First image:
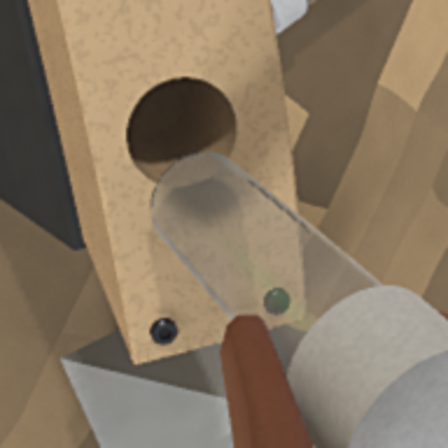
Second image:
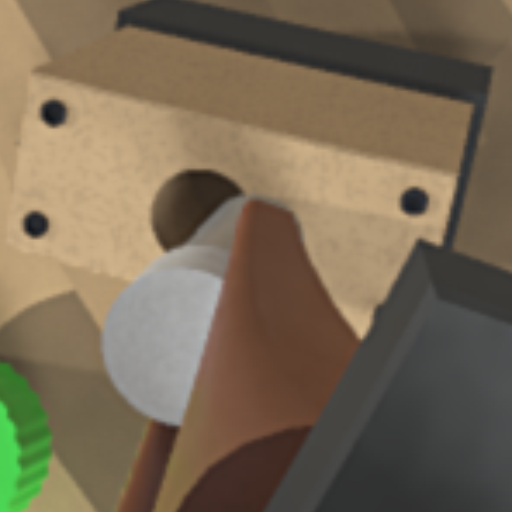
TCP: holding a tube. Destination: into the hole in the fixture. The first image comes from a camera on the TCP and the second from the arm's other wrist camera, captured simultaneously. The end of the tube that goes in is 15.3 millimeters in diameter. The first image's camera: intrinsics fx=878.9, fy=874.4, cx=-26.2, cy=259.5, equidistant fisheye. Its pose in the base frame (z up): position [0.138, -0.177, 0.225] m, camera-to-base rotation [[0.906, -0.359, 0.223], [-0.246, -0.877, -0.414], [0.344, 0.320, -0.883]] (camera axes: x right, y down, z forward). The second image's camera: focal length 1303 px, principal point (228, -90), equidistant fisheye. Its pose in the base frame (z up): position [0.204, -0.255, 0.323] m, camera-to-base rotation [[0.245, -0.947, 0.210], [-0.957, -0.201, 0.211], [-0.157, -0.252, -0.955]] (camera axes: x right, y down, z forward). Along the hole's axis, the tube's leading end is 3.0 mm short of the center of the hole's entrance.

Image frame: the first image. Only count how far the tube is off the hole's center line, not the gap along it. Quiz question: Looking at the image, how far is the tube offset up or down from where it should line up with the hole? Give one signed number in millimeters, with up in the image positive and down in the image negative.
-9 mm
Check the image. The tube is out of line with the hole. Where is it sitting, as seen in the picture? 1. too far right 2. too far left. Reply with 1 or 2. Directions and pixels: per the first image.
1
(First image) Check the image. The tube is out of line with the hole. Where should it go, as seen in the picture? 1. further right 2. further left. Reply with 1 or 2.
2
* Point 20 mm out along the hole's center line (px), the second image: (167, 259)
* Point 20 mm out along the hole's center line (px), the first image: (225, 179)
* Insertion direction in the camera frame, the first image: [-0.05, -0.42, 0.91]
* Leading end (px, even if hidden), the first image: (196, 199)
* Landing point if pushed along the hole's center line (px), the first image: (191, 192)
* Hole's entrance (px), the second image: (202, 220)
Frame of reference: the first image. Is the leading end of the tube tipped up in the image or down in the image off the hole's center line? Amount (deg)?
1.2° up
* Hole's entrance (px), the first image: (182, 133)
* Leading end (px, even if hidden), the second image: (255, 242)
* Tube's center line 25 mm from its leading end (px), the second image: (230, 279)
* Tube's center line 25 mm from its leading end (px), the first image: (274, 275)
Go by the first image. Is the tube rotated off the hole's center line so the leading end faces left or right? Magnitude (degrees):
6.8° left
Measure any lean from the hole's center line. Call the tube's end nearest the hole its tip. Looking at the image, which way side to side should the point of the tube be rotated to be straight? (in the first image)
Right
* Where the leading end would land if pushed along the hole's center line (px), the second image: (259, 236)
